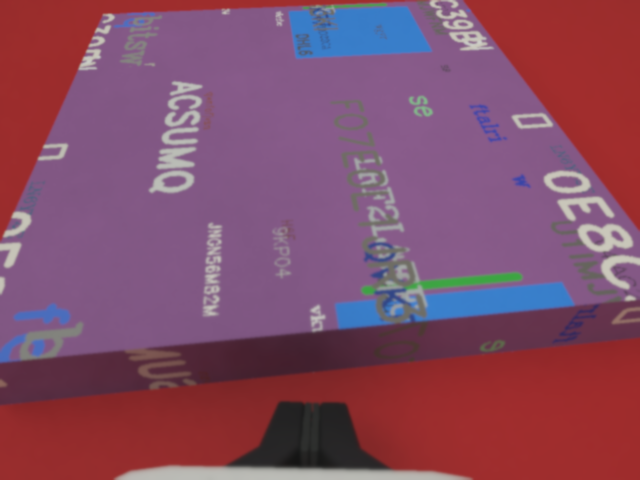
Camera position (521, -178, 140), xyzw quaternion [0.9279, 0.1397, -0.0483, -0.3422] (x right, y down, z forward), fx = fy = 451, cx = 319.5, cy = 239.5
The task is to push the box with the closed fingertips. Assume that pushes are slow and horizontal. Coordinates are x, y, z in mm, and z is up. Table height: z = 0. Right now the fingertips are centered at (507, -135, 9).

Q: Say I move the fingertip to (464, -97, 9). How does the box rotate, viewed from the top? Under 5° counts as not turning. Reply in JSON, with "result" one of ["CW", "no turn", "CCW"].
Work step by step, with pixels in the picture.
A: The push goes from (312, 418) to (230, 277).
In the picture, it goes mostly up.
The center of mass is at (305, 136). Projected to the push's height, it's at (305, 144).
The push's line passes left of the center of mass.
Pushing up, left of the center of mass, turns it clockwise.
Answer: {"result": "CW"}

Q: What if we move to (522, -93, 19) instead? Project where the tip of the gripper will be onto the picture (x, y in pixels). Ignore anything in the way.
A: (397, 292)
